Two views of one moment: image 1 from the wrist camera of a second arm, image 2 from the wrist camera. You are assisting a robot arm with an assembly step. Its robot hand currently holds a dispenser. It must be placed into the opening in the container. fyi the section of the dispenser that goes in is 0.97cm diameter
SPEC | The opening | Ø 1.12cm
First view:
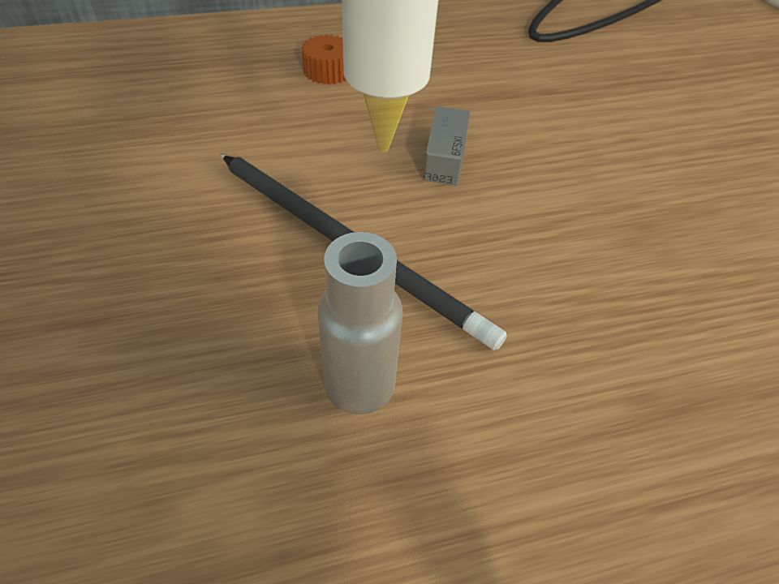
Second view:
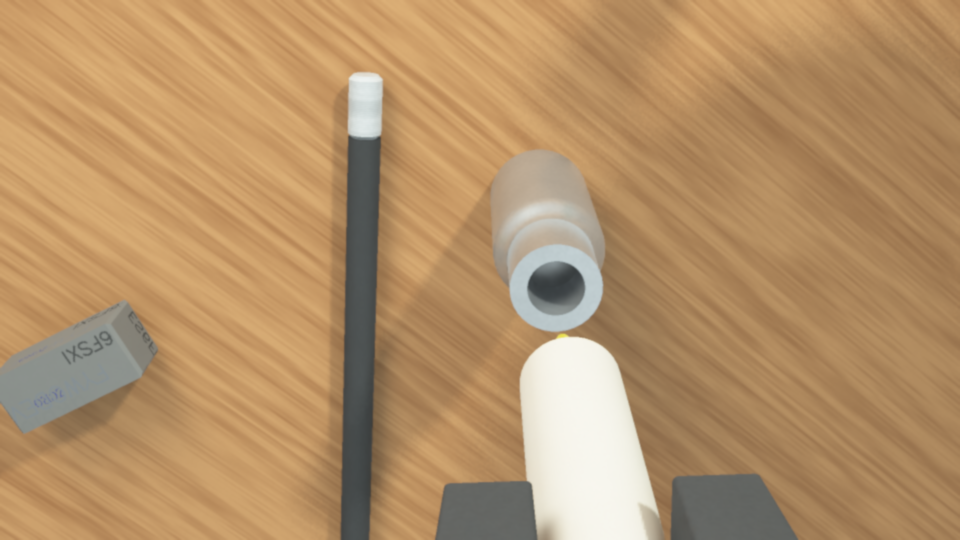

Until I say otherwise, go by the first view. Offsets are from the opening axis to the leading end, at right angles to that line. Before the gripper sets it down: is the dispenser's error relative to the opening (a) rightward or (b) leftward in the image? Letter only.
a
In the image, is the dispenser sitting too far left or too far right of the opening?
Right
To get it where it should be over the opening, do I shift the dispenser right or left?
left
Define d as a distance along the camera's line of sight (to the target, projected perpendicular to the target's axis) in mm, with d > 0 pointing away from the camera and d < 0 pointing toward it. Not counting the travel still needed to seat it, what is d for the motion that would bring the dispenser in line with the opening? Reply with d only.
1
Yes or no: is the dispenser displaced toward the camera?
Yes
